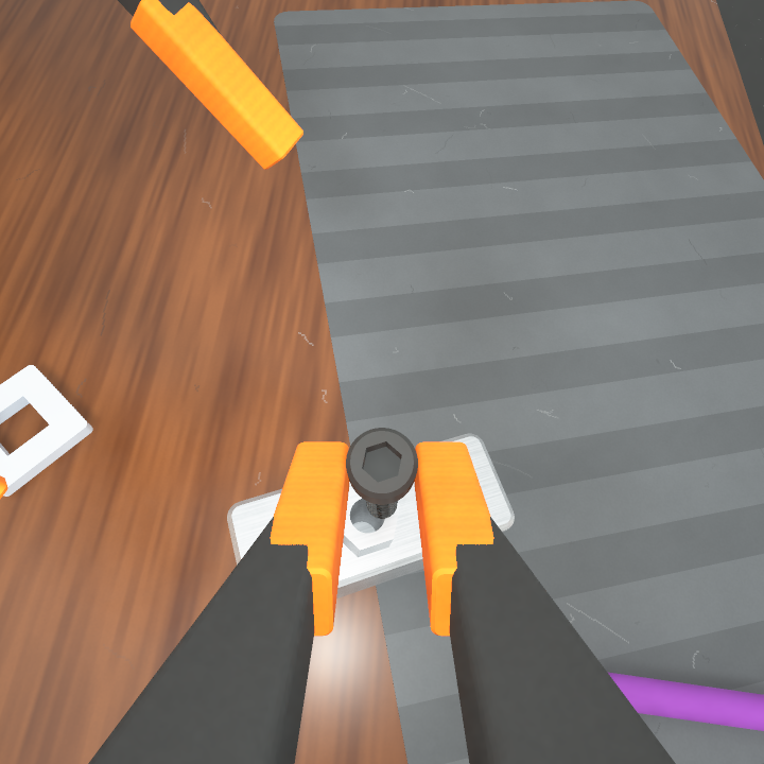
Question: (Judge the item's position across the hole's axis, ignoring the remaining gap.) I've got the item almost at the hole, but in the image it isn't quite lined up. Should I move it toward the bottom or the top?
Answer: bottom
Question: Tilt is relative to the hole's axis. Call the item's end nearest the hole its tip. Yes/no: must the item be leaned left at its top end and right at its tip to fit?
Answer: no
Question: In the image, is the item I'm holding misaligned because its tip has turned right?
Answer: Yes
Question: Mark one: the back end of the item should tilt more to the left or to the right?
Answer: right
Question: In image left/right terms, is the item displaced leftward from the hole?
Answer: No
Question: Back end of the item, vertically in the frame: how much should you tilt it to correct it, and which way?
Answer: 5°, up
